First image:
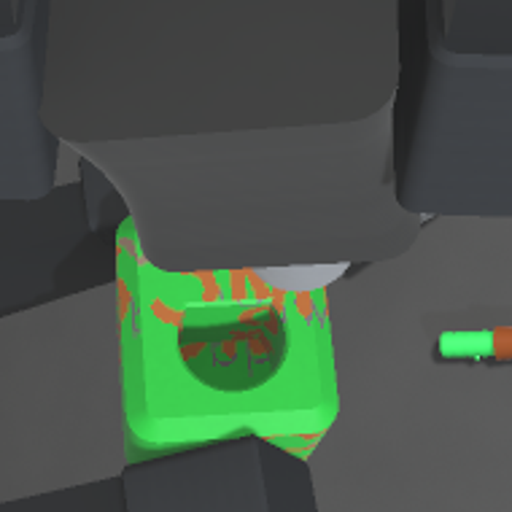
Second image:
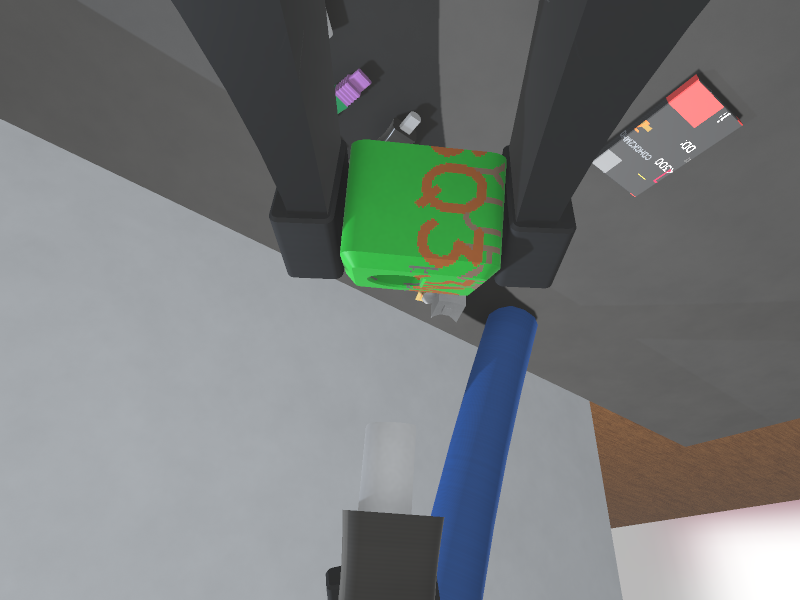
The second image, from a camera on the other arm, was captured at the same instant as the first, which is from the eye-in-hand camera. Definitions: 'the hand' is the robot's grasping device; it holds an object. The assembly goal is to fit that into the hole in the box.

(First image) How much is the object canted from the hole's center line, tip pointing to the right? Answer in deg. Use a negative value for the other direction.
14
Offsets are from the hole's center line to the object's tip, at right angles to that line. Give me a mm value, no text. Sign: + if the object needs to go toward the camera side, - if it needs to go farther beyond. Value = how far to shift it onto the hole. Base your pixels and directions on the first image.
3
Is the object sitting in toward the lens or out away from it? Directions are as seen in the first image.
out
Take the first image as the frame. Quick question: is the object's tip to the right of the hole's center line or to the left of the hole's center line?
Right
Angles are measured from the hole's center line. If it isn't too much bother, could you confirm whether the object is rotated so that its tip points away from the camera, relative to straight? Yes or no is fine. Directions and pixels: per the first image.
Yes
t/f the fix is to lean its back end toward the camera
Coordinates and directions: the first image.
false
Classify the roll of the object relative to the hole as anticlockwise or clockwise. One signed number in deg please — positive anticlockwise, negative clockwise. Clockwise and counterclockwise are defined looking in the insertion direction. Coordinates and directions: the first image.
-5
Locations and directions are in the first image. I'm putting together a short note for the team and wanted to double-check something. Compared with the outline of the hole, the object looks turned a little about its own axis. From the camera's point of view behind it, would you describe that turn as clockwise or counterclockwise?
Clockwise
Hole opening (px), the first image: [232, 335]
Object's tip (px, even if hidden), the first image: [300, 236]
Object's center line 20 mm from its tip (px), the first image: [262, 141]
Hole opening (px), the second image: [401, 282]
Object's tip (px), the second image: [395, 426]
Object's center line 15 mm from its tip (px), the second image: [388, 523]
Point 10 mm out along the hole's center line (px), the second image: [396, 340]
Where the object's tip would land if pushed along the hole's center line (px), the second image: [407, 286]
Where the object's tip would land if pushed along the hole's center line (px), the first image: [268, 322]
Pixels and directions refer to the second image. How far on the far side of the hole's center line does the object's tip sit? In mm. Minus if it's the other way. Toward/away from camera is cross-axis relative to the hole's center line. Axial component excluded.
4
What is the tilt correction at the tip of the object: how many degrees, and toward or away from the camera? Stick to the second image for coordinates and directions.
15° toward the camera
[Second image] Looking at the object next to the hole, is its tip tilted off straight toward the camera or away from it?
Its tip is tilted off away from the camera.
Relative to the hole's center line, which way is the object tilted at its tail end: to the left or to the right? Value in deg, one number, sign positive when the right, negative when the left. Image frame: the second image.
1
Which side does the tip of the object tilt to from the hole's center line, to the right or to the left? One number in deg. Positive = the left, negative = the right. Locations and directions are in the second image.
1
